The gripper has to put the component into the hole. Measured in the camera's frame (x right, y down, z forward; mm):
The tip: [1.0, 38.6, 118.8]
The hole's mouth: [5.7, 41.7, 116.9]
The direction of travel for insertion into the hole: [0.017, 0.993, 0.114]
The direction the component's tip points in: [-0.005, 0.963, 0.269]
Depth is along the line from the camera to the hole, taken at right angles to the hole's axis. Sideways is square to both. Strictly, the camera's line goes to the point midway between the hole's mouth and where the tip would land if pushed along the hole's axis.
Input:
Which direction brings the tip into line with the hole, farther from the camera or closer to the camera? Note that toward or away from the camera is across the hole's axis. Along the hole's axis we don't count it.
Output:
closer
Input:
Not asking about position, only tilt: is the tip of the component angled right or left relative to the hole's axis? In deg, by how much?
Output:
1° left
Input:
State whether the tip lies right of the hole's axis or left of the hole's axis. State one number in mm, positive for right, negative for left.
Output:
-4.7
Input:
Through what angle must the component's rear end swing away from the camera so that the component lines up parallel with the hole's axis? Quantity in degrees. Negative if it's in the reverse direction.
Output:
9
